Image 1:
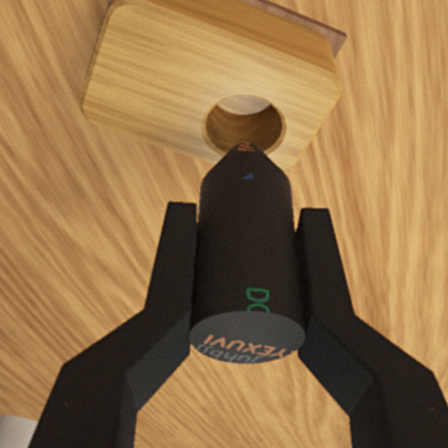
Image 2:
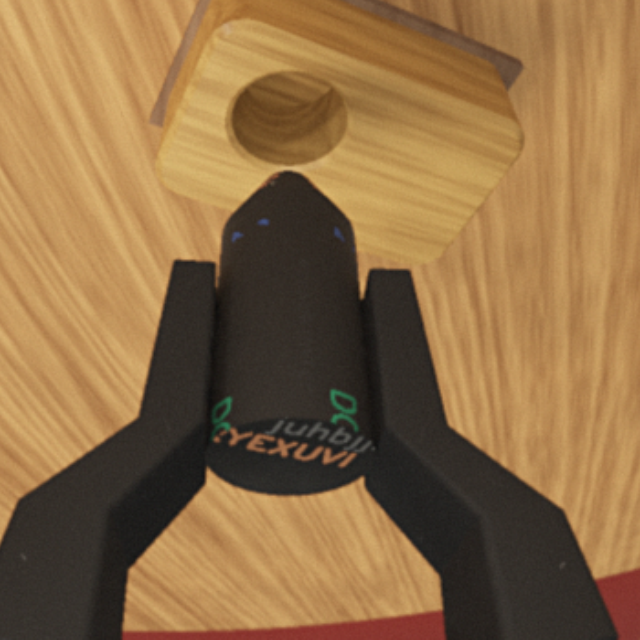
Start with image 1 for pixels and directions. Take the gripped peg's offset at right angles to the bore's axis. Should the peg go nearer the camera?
No

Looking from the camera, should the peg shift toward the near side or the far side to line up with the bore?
Far side
